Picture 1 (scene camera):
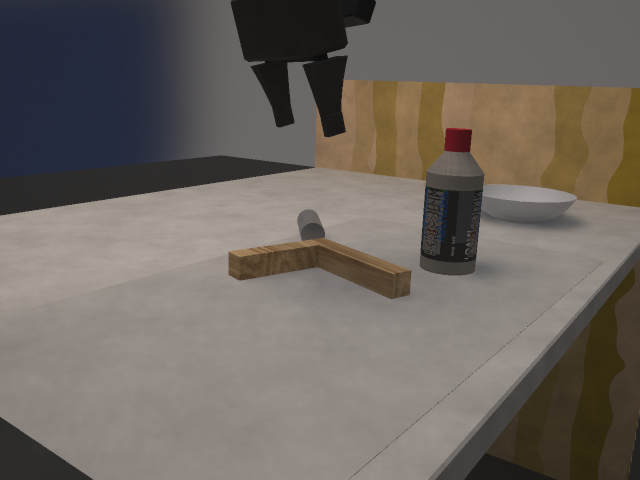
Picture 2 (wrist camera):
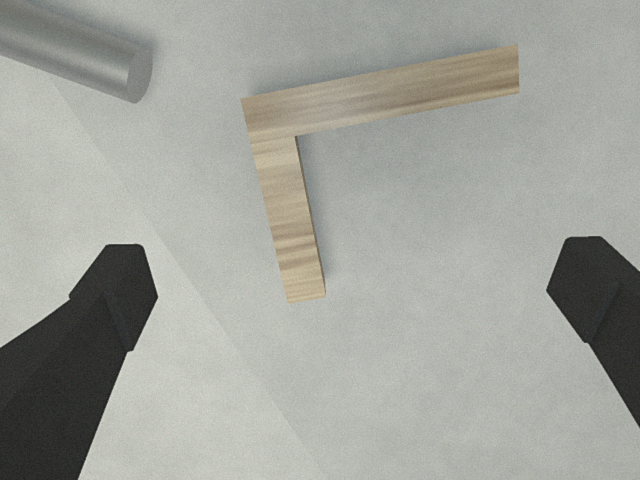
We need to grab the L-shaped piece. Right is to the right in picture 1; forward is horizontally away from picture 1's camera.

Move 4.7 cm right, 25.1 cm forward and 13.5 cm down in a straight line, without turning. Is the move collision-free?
Yes
